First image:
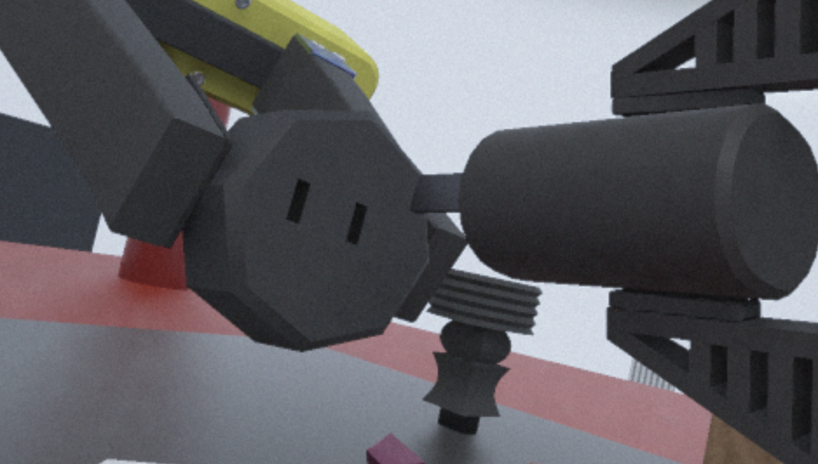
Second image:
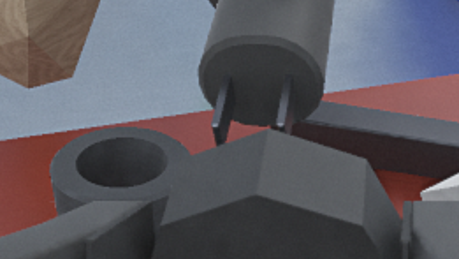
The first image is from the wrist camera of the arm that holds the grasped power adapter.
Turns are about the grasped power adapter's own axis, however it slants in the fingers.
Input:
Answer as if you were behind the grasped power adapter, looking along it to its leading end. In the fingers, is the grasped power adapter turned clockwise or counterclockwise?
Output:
clockwise

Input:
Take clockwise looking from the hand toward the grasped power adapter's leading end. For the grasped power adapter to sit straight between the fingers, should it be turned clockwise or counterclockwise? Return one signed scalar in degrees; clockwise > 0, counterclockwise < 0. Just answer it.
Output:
-19

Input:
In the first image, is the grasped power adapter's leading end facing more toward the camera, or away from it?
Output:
away

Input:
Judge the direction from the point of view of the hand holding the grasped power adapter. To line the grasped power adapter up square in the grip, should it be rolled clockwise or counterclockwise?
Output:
counterclockwise
